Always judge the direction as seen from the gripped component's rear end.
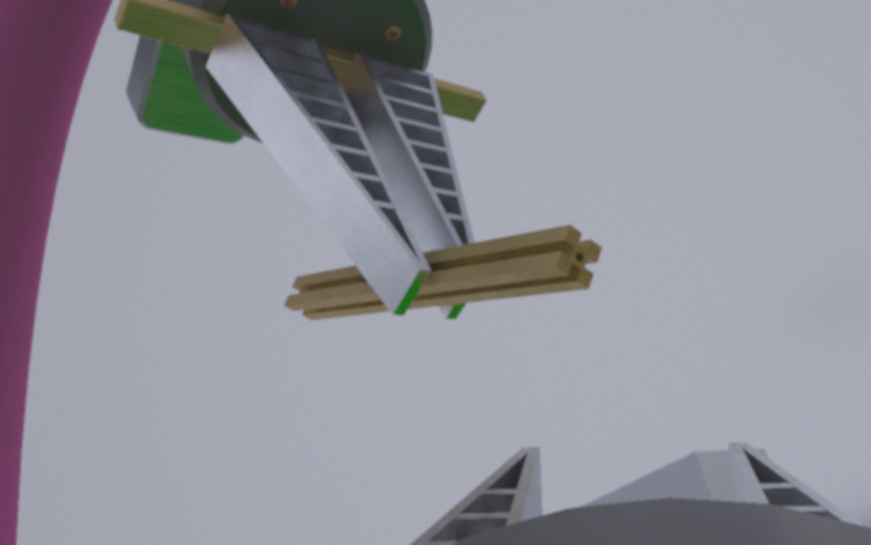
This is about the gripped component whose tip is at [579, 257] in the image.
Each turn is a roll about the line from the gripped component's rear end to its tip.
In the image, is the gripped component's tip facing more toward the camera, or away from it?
toward
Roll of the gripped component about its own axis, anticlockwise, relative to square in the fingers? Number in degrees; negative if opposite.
22
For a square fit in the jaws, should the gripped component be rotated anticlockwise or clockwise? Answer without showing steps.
clockwise
